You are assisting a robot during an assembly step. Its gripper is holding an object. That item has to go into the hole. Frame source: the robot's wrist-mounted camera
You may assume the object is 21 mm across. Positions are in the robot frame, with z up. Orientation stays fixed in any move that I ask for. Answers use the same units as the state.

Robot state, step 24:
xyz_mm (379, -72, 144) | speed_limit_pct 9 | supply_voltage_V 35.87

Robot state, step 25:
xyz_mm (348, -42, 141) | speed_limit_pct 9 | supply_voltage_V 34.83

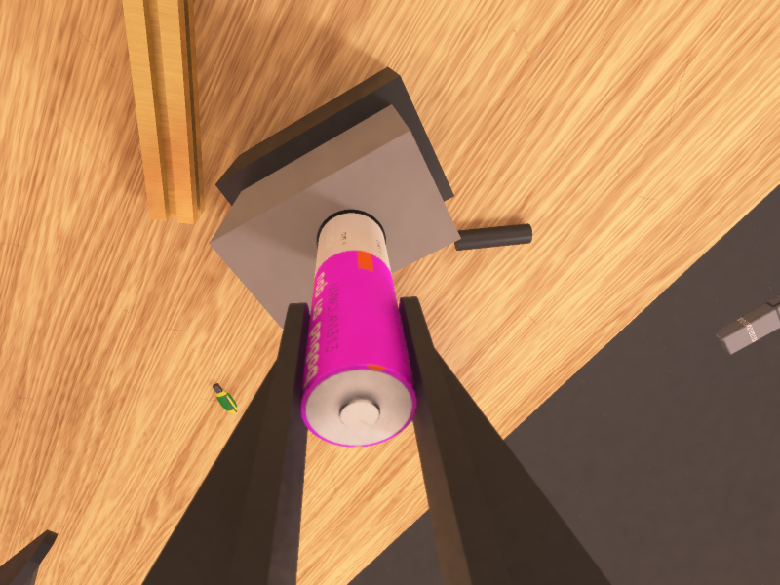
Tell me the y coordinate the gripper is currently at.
-42
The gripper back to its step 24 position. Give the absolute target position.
(379, -72, 144)
